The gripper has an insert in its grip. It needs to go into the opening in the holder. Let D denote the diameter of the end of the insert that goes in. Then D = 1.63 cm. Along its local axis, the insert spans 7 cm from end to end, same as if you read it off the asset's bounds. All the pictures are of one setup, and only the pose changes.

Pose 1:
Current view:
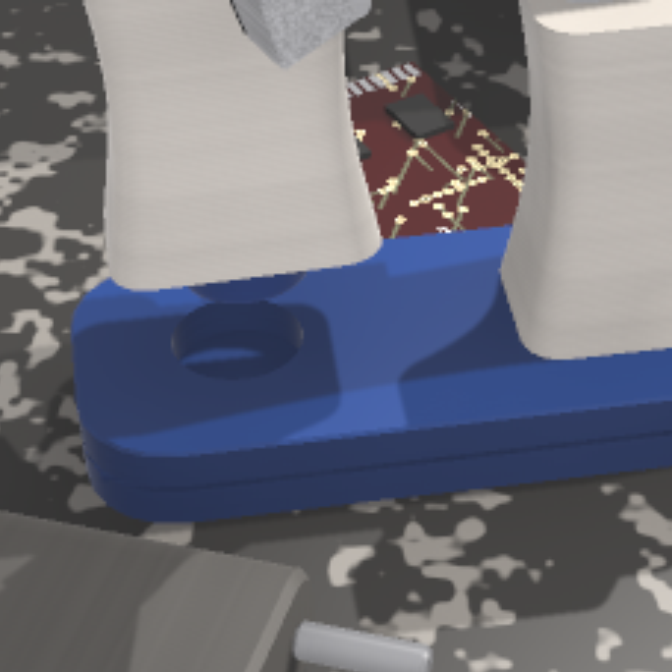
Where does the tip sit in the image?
(244, 267)
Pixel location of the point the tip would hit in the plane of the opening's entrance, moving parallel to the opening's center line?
(250, 333)
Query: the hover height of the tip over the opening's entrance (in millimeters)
9.9

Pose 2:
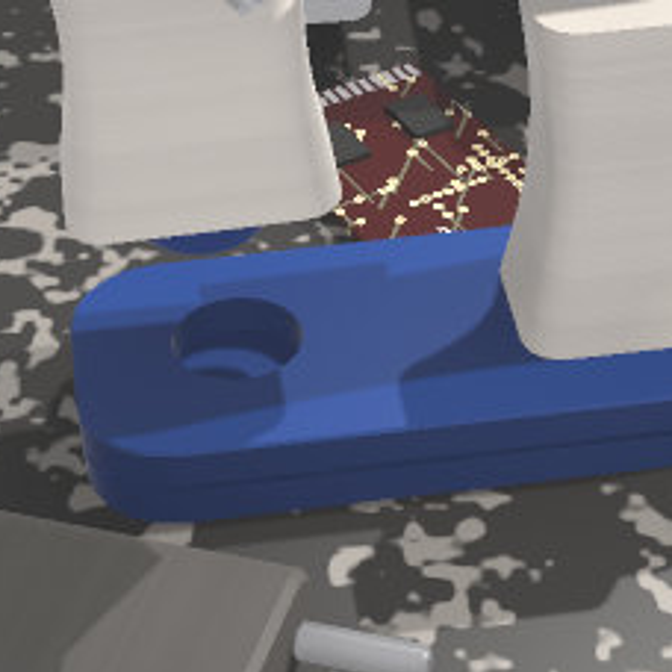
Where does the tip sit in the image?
(203, 215)
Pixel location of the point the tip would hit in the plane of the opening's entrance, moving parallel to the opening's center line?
(214, 325)
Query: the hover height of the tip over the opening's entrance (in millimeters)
16.4

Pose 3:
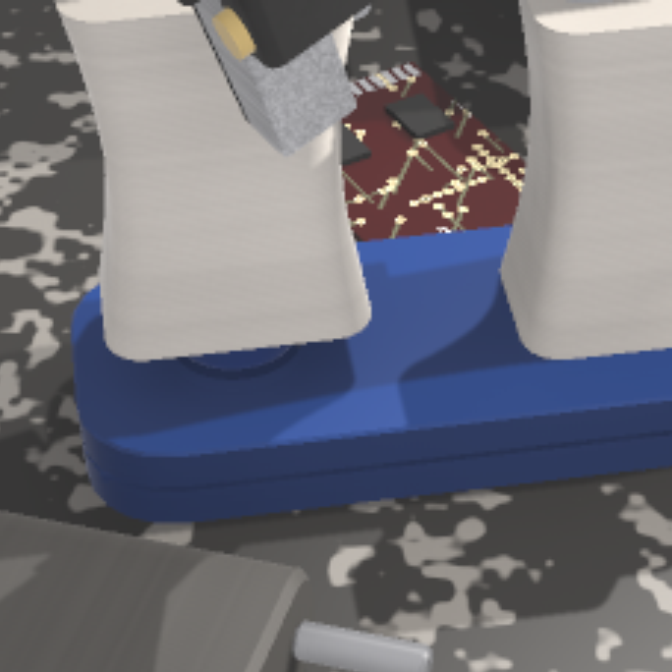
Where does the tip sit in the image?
(236, 330)
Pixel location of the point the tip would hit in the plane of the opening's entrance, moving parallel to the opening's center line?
(237, 337)
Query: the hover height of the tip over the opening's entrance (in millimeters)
1.2
